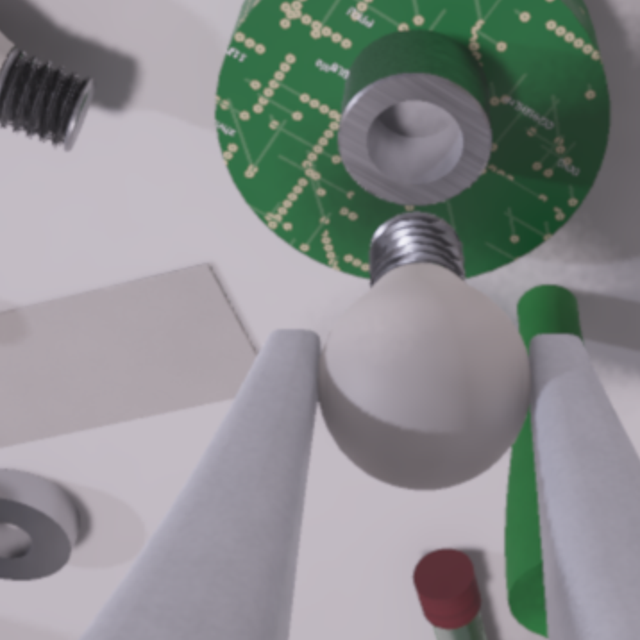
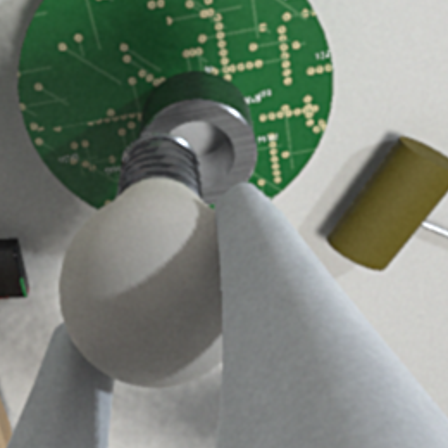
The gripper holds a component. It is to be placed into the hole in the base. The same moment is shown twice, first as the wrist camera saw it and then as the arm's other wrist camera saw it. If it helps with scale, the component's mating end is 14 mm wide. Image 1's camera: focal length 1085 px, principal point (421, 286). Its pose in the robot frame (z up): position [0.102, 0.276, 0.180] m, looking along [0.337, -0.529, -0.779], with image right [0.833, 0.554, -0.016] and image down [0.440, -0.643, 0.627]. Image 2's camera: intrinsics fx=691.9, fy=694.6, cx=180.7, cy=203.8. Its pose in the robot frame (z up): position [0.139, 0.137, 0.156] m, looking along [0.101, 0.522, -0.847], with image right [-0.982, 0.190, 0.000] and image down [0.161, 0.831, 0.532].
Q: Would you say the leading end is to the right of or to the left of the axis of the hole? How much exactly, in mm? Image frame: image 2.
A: 6.7 mm left

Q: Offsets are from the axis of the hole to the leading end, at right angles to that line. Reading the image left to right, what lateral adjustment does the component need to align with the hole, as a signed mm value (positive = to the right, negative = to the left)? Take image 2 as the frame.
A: +6.7 mm

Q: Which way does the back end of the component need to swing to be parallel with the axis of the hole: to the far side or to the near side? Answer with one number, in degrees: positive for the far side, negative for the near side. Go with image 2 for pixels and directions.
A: -4.9

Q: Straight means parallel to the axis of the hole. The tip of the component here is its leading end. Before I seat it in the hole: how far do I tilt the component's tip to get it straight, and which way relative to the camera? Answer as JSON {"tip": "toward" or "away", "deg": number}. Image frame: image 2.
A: {"tip": "away", "deg": 4.9}

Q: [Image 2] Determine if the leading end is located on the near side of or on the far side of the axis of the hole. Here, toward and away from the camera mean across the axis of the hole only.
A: near side

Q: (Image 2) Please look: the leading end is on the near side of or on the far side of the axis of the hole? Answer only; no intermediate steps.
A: near side

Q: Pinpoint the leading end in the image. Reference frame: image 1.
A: (415, 249)

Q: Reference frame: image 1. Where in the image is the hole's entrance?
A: (414, 143)

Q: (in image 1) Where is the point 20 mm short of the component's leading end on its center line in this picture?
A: (420, 332)

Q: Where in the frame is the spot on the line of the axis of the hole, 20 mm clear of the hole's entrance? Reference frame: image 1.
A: (411, 219)

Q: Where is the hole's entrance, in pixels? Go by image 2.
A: (197, 156)

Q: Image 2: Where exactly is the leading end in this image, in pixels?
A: (160, 165)

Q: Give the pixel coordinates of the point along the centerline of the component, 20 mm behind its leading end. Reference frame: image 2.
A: (158, 239)

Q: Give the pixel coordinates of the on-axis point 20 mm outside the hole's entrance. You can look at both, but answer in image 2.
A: (199, 211)

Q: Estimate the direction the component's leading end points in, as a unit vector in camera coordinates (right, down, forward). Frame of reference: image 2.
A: [-0.01, -0.60, 0.80]

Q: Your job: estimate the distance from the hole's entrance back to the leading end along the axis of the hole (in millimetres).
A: 14.9

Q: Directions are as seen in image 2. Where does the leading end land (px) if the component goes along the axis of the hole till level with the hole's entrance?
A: (162, 127)

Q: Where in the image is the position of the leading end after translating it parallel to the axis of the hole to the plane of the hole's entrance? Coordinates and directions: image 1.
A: (417, 193)

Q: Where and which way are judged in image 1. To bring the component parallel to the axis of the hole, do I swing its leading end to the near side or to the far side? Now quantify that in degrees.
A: 3.8° to the near side

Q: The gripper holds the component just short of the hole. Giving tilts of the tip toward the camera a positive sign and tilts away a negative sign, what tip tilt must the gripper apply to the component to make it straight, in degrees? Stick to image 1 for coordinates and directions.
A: +3.8°
